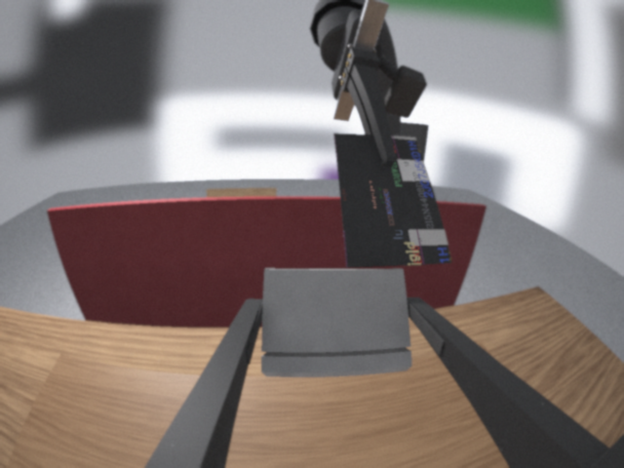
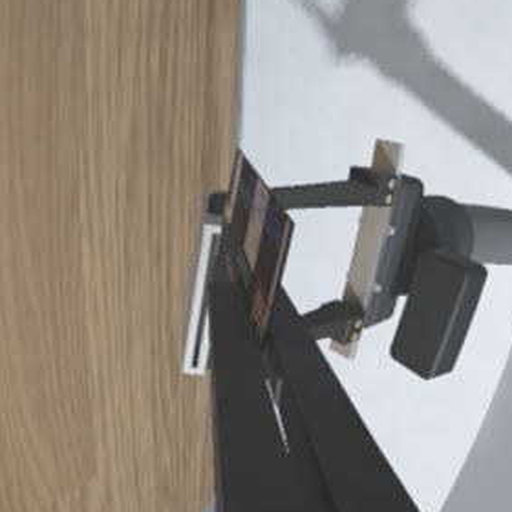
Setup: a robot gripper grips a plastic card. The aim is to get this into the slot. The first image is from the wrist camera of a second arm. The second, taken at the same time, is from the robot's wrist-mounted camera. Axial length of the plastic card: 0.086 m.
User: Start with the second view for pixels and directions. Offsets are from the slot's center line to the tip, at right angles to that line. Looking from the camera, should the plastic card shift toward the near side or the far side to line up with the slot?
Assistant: Far side
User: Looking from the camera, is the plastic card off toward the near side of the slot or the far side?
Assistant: Near side
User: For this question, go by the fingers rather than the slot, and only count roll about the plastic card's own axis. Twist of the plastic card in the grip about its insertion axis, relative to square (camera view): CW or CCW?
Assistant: CW
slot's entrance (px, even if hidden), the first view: (334, 272)
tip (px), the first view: (402, 265)
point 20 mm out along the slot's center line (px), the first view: (333, 232)
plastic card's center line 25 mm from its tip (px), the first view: (394, 218)
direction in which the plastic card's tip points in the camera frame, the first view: [0.03, 0.91, -0.42]
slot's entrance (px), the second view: (204, 304)
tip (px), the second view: (223, 224)
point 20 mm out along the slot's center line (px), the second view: (207, 330)
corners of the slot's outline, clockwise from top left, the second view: (212, 233), (219, 234), (197, 367), (191, 367)
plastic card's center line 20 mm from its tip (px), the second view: (228, 243)
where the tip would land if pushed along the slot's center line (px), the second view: (222, 222)
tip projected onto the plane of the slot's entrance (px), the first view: (403, 270)
